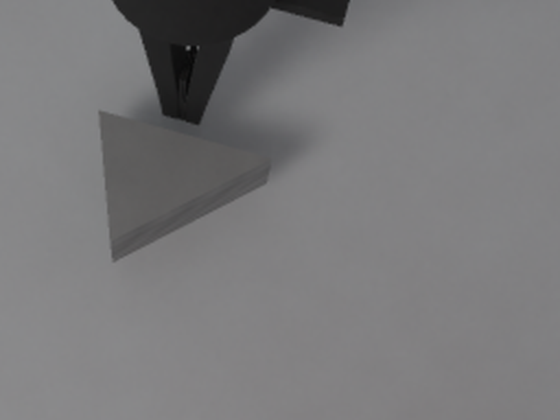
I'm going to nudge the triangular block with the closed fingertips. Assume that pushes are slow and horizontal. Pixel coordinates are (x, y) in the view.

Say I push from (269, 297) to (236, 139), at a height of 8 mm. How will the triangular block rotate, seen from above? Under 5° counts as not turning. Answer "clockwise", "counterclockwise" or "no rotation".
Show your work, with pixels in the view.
In the view, it goes mostly up.
The center of mass is at (160, 181). Projected to the push's height, it's at (160, 187).
The push's line passes right of the center of mass.
Pushing up, right of the center of mass, turns it counterclockwise.
Answer: counterclockwise
